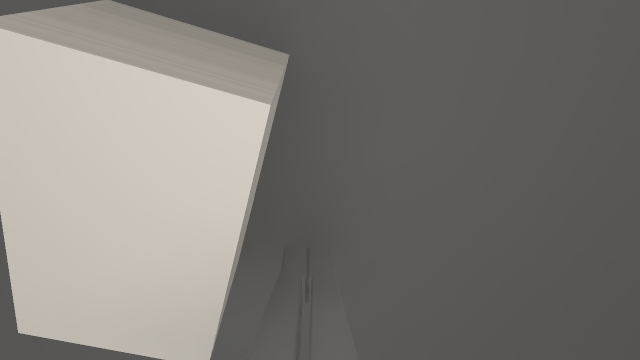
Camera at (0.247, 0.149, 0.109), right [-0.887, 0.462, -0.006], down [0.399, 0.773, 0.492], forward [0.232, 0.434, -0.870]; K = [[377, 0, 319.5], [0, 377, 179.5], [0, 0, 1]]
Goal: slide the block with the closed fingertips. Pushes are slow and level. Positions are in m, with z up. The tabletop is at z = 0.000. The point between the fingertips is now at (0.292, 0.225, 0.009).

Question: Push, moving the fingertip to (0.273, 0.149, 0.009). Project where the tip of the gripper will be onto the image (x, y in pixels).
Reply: (228, 21)

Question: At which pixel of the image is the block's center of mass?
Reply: (159, 188)

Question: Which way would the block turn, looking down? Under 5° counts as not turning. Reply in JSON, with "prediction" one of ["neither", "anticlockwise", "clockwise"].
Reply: {"prediction": "anticlockwise"}

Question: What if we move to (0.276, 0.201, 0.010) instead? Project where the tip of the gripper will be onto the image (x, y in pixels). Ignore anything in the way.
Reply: (314, 190)

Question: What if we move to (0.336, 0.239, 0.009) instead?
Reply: (225, 324)

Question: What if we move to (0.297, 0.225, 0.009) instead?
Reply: (294, 264)
